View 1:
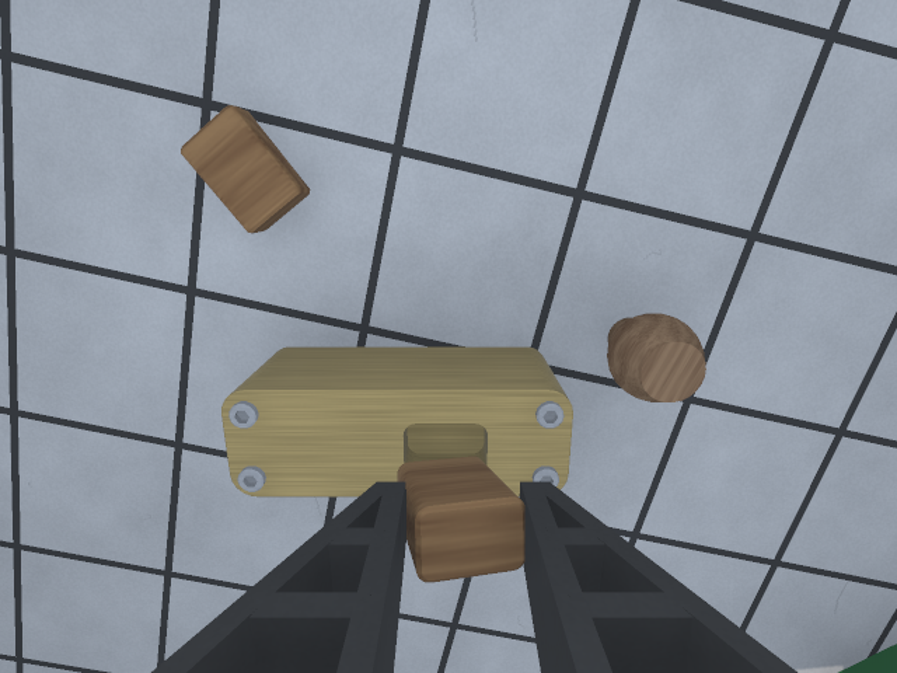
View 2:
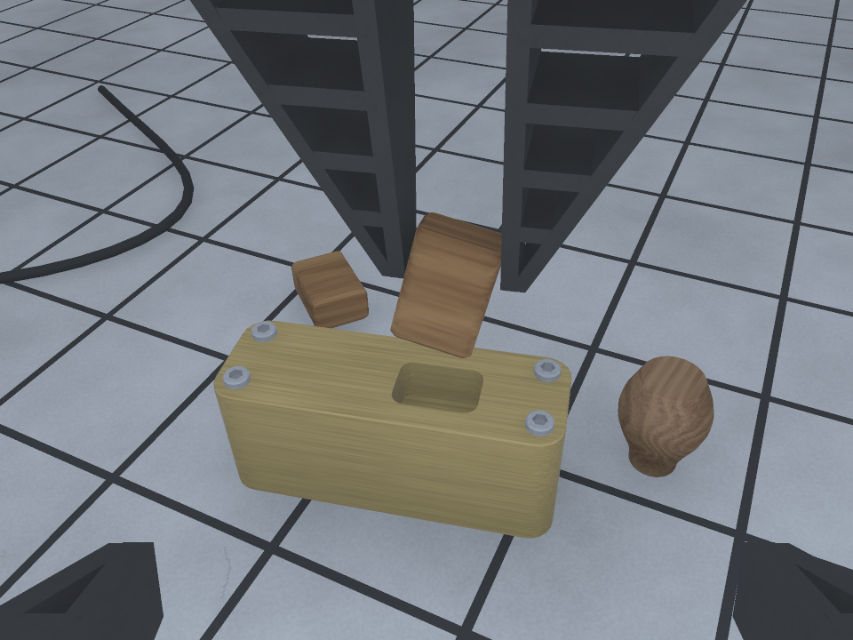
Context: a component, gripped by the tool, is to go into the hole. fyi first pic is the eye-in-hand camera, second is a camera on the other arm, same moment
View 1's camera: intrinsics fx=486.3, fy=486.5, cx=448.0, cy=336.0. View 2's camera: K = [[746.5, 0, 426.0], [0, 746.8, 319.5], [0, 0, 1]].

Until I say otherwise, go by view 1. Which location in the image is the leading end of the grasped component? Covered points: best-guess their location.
[441, 487]

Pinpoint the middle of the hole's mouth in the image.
[445, 450]

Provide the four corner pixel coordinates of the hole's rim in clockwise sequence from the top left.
[402, 423], [488, 423], [486, 476], [404, 476]

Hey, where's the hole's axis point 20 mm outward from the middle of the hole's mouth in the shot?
[444, 503]

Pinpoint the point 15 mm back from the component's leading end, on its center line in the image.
[458, 517]

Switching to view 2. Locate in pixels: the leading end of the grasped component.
[433, 336]

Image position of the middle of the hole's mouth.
[438, 386]

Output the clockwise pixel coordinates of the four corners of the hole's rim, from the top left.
[403, 360], [485, 372], [475, 415], [388, 401]

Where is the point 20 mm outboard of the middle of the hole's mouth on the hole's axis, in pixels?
[436, 316]

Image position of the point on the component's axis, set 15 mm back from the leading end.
[452, 273]

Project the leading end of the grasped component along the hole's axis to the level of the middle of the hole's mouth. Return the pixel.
[434, 386]

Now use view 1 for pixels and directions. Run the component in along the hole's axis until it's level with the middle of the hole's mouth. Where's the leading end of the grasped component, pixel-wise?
[441, 450]

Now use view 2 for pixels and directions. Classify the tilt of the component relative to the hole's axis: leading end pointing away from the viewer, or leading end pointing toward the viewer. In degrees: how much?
11° toward

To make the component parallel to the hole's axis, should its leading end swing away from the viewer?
yes

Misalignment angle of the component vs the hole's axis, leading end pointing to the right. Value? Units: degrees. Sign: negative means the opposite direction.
-15

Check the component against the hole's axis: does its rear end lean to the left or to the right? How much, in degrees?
15° right

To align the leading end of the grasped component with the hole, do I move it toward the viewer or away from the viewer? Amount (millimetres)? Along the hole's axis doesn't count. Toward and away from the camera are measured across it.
0.2 mm toward
